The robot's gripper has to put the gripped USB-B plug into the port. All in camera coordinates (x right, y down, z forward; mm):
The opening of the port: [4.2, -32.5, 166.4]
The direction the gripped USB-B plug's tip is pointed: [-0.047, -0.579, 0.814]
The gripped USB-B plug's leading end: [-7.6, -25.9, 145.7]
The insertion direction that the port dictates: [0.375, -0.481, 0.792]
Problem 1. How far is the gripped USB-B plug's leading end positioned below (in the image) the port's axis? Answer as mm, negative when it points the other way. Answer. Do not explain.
-5.1

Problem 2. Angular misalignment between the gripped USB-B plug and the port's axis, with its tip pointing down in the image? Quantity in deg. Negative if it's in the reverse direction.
-4

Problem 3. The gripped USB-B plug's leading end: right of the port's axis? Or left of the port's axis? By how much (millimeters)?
3.1 mm left

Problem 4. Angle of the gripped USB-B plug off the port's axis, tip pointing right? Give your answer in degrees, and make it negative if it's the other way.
-25
